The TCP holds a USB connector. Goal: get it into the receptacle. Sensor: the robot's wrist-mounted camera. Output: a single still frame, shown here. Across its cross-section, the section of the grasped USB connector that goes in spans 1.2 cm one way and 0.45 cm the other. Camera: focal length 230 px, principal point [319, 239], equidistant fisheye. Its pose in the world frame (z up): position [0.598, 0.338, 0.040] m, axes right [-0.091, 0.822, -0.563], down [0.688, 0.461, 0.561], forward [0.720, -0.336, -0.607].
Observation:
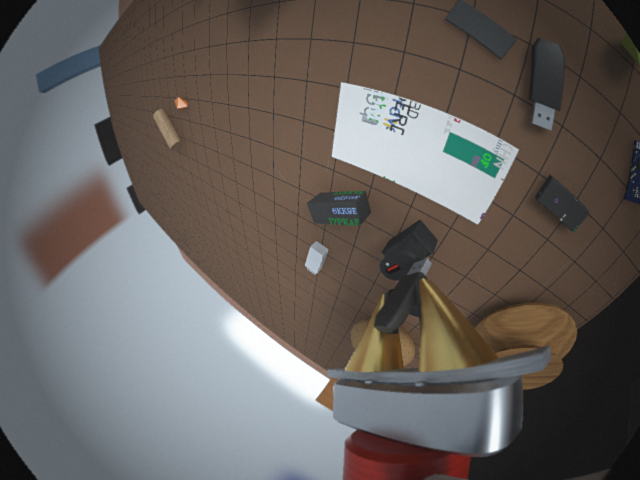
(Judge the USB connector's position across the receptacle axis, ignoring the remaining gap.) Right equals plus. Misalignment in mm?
15.5 mm
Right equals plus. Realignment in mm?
-15.5 mm
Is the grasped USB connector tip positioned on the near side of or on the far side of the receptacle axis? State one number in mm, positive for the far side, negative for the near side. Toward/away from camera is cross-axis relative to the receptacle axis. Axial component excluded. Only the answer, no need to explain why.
-21.5
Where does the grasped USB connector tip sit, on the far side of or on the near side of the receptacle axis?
near side
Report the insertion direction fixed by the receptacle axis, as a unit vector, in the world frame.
[0.00, 0.00, -1.00]
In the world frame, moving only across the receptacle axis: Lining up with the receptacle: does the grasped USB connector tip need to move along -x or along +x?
+x
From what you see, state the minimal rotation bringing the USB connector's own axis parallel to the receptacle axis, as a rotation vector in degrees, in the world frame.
[-4, -10, 0]
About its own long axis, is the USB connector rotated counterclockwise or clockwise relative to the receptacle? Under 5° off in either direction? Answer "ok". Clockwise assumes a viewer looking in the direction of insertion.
ok
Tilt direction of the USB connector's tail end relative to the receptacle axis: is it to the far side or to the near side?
far side
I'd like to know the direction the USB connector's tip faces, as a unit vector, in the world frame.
[-0.17, 0.07, -0.98]
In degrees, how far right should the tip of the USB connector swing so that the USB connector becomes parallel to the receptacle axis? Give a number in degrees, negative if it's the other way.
-5
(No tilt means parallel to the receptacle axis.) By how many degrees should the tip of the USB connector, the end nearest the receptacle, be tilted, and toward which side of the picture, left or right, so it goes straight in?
5° to the left
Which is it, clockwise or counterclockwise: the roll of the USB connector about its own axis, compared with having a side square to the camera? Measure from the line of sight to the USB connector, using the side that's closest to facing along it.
clockwise
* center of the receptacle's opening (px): [392, 269]
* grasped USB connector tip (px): [422, 263]
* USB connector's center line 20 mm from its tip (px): [408, 288]
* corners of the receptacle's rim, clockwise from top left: [384, 270], [396, 263], [401, 269], [389, 275]
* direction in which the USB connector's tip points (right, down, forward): [0.63, -0.64, 0.45]
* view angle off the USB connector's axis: 52°
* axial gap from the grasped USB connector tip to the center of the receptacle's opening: 4.4 mm
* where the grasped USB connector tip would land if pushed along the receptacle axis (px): [424, 258]
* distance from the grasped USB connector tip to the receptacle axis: 26.5 mm
